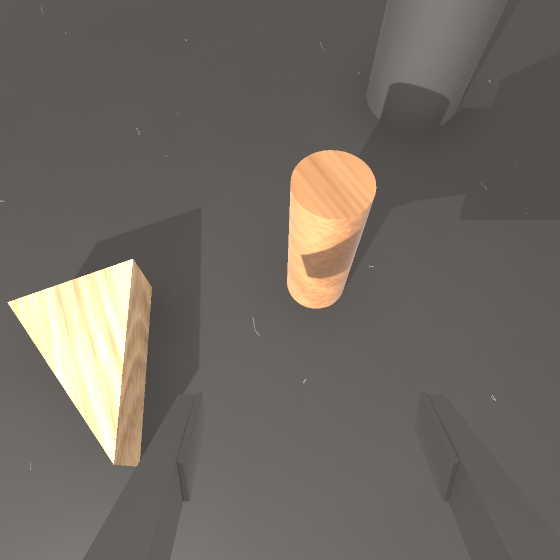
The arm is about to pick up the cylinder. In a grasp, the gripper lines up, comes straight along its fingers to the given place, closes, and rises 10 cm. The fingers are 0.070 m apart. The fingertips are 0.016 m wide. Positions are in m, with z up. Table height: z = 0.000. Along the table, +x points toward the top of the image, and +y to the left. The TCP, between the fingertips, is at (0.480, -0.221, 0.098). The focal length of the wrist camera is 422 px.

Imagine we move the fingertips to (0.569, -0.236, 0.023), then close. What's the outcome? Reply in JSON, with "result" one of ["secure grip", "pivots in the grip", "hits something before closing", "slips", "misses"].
{"result": "secure grip"}

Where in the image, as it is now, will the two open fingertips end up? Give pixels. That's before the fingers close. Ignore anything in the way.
(262, 270) and (382, 270)

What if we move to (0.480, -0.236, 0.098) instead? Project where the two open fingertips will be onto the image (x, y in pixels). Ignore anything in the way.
(248, 410) and (461, 410)

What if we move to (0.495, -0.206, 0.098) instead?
(164, 365) and (367, 366)

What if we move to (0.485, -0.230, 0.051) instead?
(243, 415) and (404, 415)

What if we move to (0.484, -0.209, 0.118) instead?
(153, 386) and (393, 386)

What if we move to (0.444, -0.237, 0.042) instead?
(258, 521) and (427, 521)

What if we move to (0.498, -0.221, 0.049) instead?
(224, 386) and (379, 386)

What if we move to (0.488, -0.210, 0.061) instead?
(194, 405) and (361, 405)

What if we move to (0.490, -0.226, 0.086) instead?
(225, 386) and (417, 386)
